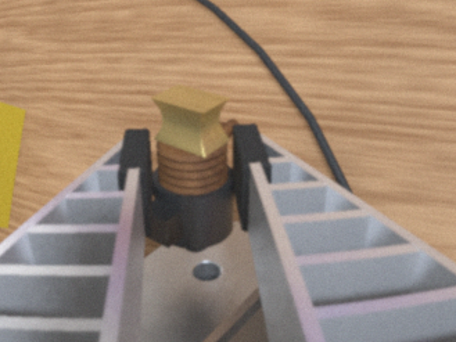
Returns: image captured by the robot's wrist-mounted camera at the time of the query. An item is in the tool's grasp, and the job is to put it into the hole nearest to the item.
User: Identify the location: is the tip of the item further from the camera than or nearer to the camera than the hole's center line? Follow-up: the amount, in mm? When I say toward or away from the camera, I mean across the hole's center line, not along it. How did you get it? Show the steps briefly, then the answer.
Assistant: Tip at (195, 244), hole at (206, 270)
Gap along the axis ≈ 10.6 mm
Pushed straight in, it lands at (196, 272)
Its miss has a component of 1.3 px nearer to the camera
Scale that way ≈ 2.2 px/mm
Offset = 1.3 / 2.2 = 0.6 mm
So: nearer, 0.6 mm
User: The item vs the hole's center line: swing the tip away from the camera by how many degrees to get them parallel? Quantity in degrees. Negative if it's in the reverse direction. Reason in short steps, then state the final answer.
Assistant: If it were straight, the item would be seen about 52° from end-on
It's seen about 51° from end-on
Its rear end leans 52 - 51 = 1° nearer to the camera, so its tip points further from the camera
So: -1
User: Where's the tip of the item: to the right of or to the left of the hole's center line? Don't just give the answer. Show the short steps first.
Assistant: Tip at (195, 244), hole at (206, 270)
Gap along the axis ≈ 10.6 mm
Pushed straight in, it lands at (196, 272)
Its miss has a component of 10.2 px to the left
Scale that way ≈ 3.4 px/mm
Offset = 10.2 / 3.4 = 3.0 mm
So: left
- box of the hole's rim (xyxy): [192, 261, 221, 280]
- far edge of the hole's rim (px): (206, 261)
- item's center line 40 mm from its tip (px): (190, 116)
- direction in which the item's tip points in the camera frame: [0.05, 0.92, 0.40]
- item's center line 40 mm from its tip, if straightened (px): (191, 115)
